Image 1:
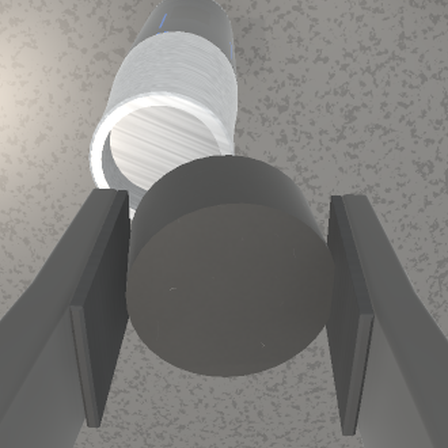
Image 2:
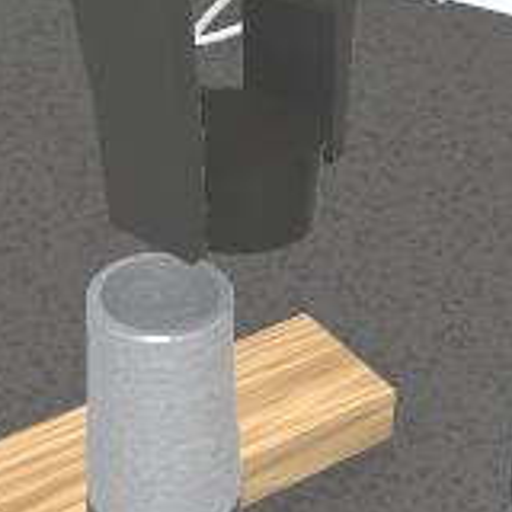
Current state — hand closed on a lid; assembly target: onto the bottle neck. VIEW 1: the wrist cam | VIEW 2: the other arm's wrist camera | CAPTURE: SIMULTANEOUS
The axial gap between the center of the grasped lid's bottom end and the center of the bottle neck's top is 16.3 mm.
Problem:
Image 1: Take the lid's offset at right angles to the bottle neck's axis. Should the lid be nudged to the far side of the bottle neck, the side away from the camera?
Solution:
No
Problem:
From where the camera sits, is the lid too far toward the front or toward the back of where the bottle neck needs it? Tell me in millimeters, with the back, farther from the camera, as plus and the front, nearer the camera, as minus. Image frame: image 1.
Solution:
+6 mm
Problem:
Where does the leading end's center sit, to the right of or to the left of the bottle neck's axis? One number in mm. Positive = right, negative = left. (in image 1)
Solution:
12
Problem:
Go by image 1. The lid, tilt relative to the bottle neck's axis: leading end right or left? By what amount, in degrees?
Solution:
left, 5°
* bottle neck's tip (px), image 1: x=161, y=163
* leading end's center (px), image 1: x=222, y=239
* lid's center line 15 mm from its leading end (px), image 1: x=231, y=288
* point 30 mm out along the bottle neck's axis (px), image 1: x=145, y=240
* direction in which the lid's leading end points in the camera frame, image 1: [-0.11, -0.36, 0.92]
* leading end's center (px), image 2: x=230, y=209
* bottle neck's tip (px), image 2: x=160, y=293
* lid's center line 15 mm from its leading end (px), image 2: x=236, y=138
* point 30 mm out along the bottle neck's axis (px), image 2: x=157, y=158
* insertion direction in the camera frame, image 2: [0.01, 0.87, 0.49]
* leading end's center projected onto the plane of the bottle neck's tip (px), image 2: x=229, y=280
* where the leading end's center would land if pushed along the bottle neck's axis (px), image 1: x=222, y=198
